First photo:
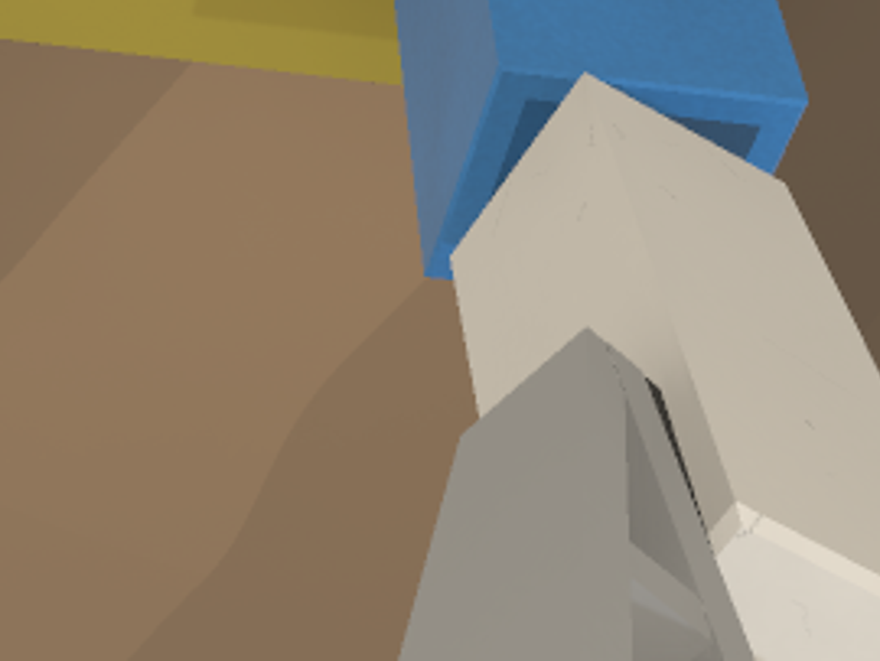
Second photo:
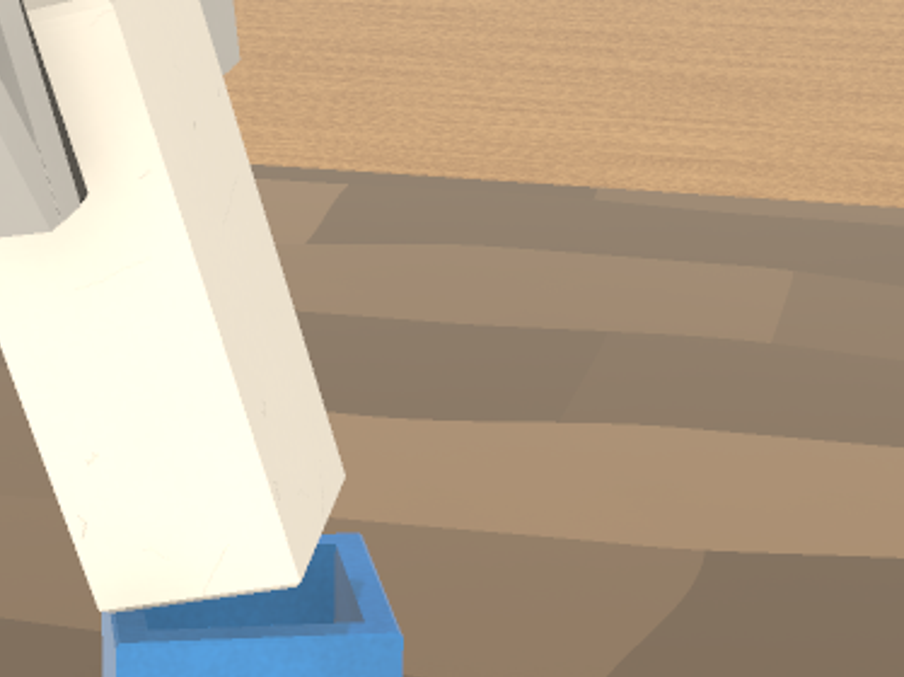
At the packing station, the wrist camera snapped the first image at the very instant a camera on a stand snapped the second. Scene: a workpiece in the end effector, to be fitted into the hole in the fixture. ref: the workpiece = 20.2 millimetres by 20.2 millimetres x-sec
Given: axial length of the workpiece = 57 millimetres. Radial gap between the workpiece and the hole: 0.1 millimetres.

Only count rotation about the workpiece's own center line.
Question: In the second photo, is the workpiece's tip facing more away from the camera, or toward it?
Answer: Away

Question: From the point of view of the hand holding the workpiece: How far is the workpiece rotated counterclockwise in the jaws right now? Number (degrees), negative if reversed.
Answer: 12.1
